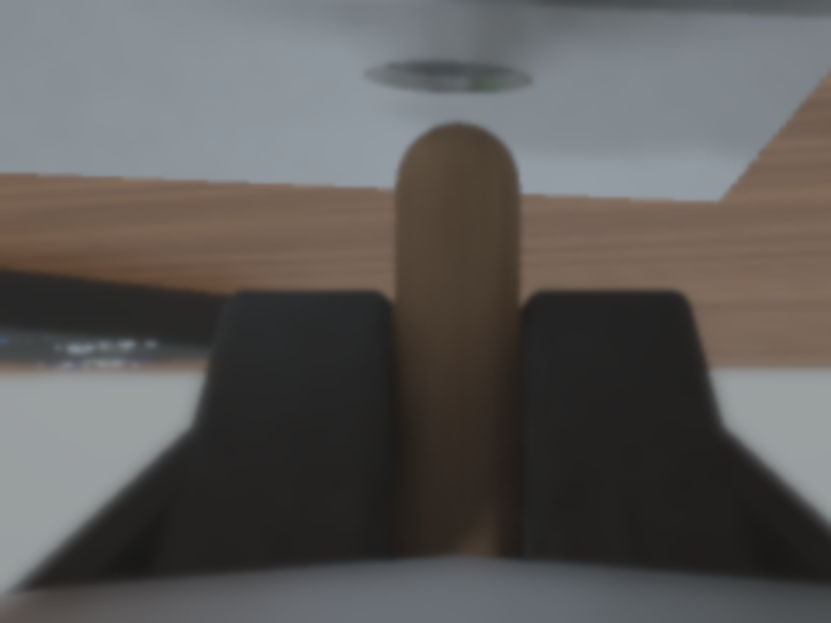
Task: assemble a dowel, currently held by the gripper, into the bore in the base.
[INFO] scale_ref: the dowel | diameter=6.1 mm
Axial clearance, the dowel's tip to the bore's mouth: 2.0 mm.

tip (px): [457, 124]
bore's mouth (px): [448, 77]
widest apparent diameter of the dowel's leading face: 56 px
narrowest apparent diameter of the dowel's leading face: 13 px
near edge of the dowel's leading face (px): [458, 118]
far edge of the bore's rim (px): [448, 91]
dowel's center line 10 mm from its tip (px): [457, 330]
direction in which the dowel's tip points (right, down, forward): [0.00, -0.93, 0.36]
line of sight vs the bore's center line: 79 degrees
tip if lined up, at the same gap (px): [446, 118]
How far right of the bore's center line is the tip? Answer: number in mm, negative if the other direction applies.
1
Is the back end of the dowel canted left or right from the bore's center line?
right
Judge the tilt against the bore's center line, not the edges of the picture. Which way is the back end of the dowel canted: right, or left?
It's canted right.
